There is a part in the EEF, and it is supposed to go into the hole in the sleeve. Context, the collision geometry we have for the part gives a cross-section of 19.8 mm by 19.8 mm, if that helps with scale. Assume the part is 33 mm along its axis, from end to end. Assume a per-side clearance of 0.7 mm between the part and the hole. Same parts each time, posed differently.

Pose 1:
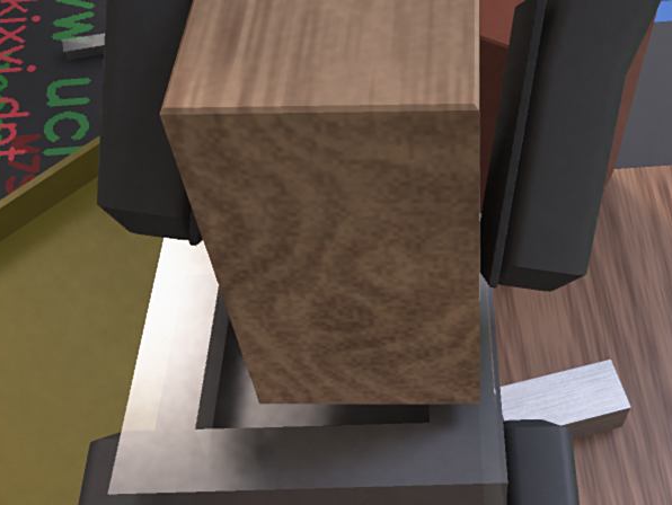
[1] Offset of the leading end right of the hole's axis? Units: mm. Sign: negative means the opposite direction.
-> 5.8

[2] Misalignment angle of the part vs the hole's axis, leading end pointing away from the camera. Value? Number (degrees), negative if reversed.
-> 3

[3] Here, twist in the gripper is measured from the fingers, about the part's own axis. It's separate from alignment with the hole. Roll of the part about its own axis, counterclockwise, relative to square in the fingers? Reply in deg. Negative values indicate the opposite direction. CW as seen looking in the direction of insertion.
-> 1

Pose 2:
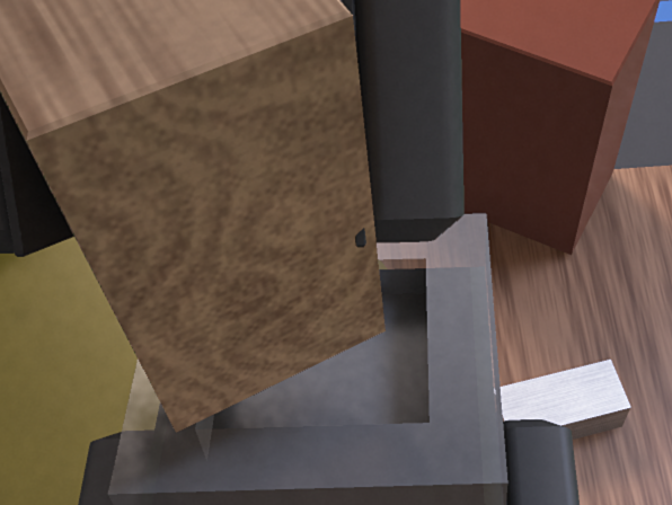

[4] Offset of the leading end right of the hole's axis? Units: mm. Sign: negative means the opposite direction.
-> -6.7

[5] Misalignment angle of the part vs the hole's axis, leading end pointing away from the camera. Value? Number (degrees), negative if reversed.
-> 6

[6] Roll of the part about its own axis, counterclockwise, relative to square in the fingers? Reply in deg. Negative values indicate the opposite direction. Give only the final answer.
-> 29

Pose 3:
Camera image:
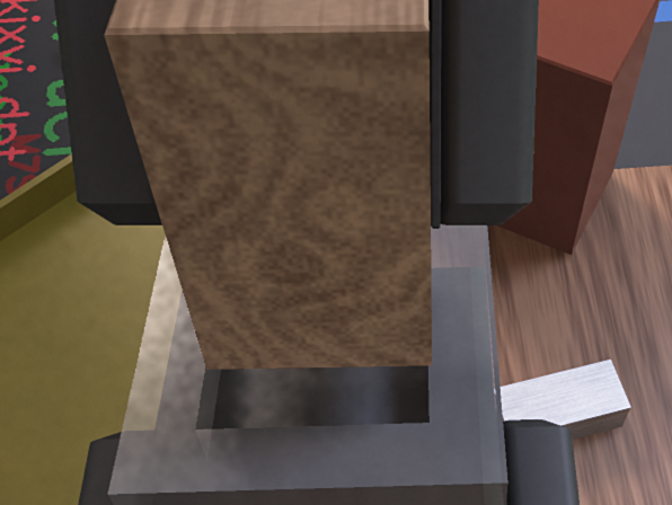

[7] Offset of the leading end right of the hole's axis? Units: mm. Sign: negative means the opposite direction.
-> 1.4

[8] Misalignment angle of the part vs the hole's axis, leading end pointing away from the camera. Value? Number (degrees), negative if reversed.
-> 0

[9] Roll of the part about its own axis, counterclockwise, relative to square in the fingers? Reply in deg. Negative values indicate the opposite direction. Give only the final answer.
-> 0

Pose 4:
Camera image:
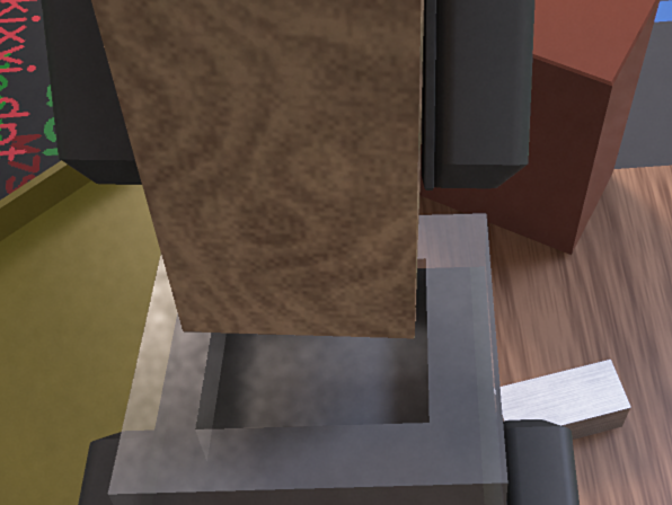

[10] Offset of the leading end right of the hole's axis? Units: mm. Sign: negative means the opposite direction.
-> 0.5

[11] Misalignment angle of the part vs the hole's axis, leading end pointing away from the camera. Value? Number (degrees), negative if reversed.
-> 1

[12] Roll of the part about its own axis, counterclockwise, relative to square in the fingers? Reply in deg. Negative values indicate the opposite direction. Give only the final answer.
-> -2

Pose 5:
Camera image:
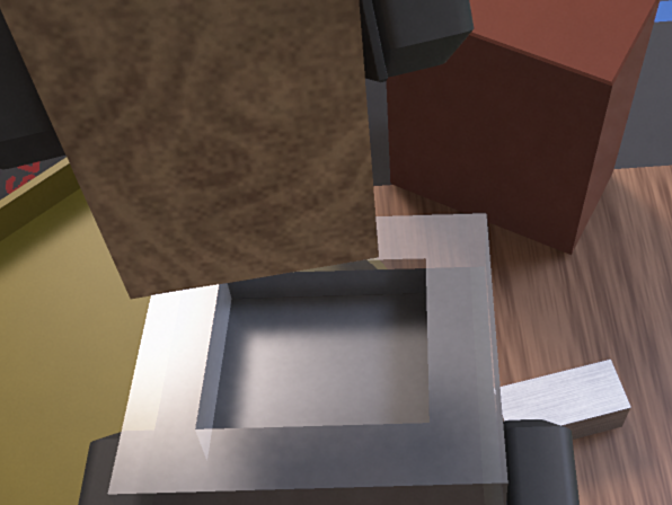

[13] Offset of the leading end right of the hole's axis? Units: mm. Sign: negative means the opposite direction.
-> -4.0

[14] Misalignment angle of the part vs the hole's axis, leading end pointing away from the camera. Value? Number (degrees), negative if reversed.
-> 6

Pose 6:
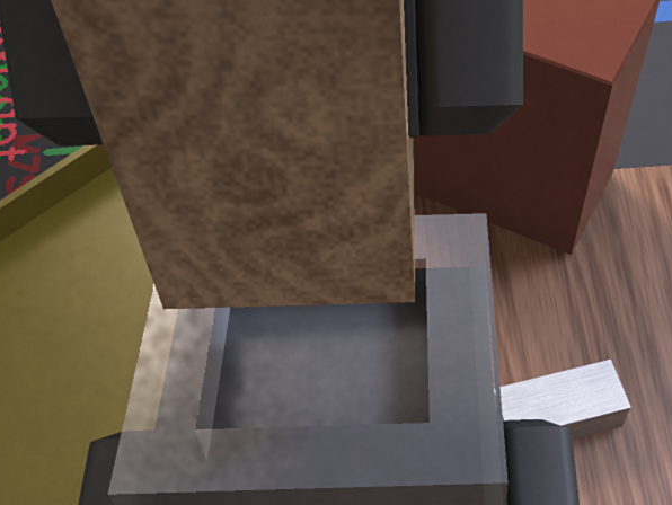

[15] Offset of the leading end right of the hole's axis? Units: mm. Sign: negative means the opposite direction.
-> 0.0

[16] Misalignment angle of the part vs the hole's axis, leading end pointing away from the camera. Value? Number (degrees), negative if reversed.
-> 0

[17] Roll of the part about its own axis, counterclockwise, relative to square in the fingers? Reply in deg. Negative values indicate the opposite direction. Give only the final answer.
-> 0

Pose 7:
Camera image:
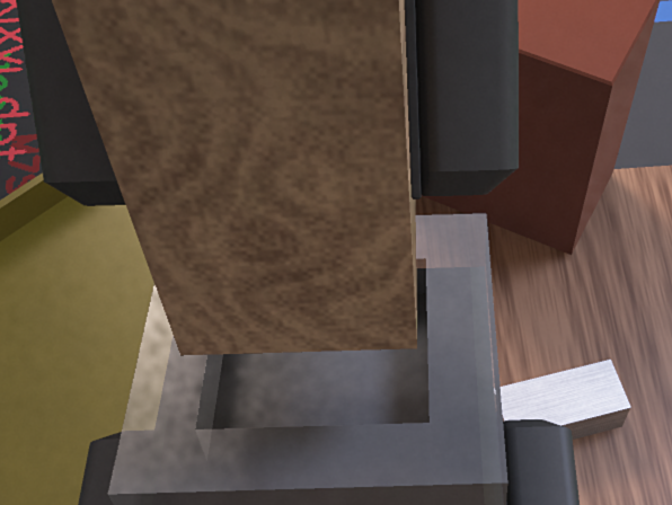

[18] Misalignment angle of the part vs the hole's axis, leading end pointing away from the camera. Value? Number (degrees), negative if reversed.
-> 0

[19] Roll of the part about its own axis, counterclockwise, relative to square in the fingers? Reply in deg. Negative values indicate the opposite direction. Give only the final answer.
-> 0
